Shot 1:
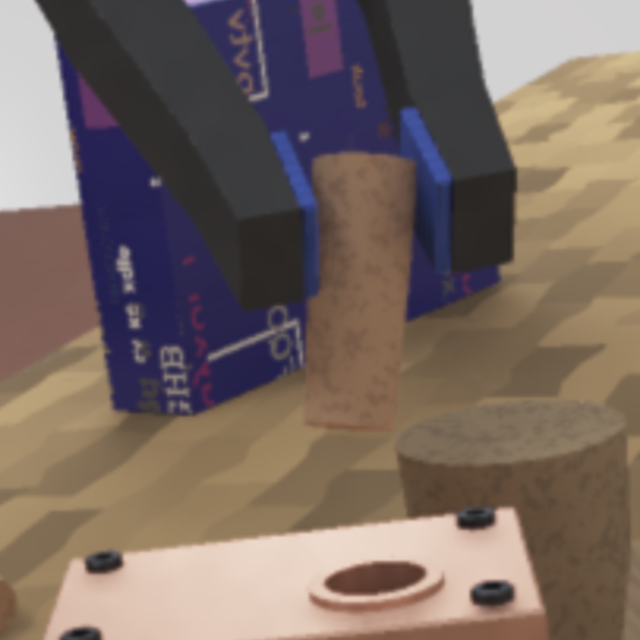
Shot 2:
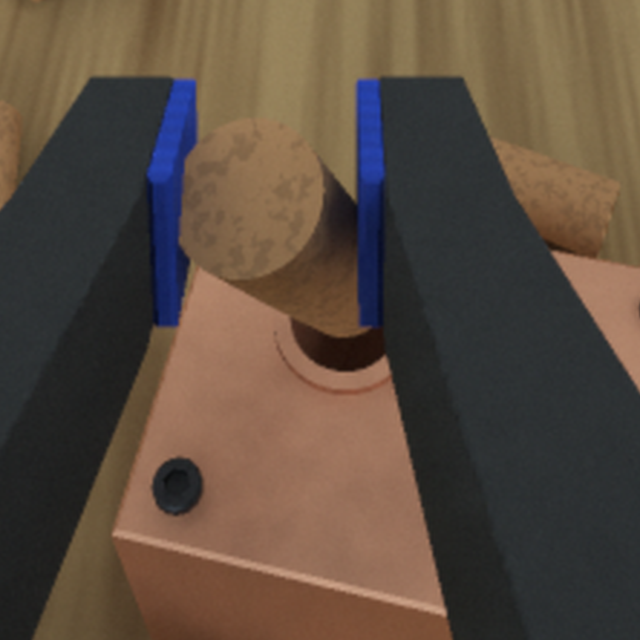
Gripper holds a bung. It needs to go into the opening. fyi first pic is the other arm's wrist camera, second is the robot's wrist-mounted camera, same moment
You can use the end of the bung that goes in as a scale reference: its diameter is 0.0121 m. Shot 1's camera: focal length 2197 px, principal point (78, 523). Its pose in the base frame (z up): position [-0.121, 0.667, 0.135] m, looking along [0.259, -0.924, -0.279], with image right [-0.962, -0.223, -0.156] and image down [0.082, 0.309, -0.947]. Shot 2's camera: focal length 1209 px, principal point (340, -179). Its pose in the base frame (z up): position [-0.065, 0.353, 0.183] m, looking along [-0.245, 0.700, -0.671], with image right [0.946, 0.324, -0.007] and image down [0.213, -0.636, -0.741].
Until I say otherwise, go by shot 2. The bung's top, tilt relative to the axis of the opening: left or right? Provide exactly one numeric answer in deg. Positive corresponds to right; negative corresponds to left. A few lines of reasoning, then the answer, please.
Tip at (345, 280)
30 mm back along its center line: (254, 203)
If it were straight, that would be at (343, 108)
The difference has a component of 87.6 px left
At about 12.03 px/mm, that's 87.6 / 12.03 = 7.3 mm
Its top leans asin(7.3 / 30) = 14° that way, so its tip points right
So: -14
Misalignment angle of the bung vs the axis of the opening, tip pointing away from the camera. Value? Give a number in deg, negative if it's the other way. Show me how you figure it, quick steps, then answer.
Tip at (345, 280)
30 mm back along its center line: (254, 203)
If it were straight, that would be at (343, 108)
The difference has a component of 81.4 px towards the camera
At about 10.53 px/mm, that's 81.4 / 10.53 = 7.7 mm
Its top leans asin(7.7 / 30) = 15° that way, so its tip points away from the camera
So: 15
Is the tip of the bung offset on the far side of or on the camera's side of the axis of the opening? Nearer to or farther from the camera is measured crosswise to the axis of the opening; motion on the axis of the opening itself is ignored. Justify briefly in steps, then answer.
Shot 2: tip at (345, 280), opening at (345, 316)
Shot 1: tip at (348, 427), opening at (375, 578)
Let g be the gap along the axis, d the offset away from shot 2's camera, and s the offset to the right in shot 2
s ≈ 0.0 mm
In shot 2 it looks 3.4 mm out along the axis: 0.43 g + 0.9 d = 3.4
In shot 1 it looks 18.5 mm out along the axis: 0.95 g - 0.31 d - 0.06 s = 18.5
Solving: g = 17.9 mm, d = -4.8 mm
So: Camera's side
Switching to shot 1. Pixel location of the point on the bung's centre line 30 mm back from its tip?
(364, 180)
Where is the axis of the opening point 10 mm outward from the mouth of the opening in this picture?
(365, 499)
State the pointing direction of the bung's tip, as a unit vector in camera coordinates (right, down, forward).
[-0.06, 1.00, 0.00]
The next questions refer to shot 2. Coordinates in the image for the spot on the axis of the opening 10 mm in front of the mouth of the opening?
(345, 273)
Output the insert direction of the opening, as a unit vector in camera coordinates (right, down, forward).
[0.01, 0.74, 0.67]
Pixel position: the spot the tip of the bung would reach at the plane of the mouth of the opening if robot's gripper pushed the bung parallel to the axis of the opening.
(345, 358)
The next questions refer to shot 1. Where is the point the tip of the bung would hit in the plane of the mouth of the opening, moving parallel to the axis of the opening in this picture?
(366, 566)
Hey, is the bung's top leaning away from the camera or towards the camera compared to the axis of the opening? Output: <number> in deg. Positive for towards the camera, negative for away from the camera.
-18
